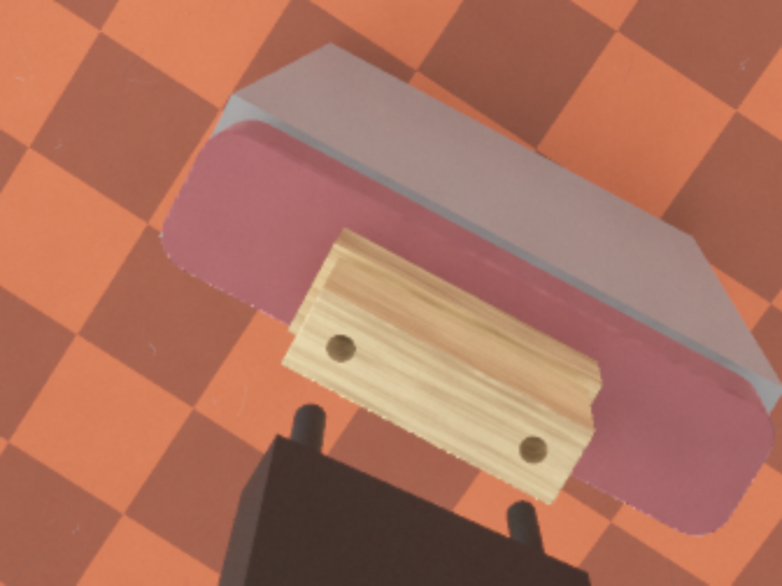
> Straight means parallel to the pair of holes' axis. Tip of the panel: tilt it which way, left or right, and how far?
9° to the right
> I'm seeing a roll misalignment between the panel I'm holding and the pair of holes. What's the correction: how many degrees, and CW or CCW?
2° CCW
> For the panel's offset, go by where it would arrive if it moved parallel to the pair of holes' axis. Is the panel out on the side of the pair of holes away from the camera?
Yes
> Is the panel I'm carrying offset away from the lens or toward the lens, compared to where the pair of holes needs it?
It's offset away from the lens.
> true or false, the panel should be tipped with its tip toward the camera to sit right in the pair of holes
false
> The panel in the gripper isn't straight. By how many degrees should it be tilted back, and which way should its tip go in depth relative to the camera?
3°, tip away from the camera
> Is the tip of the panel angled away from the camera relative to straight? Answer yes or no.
no
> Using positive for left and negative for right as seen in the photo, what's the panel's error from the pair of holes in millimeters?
+1.2 mm
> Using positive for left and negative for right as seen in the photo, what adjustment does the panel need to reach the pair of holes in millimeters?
-1.2 mm
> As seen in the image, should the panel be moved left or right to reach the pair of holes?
Right
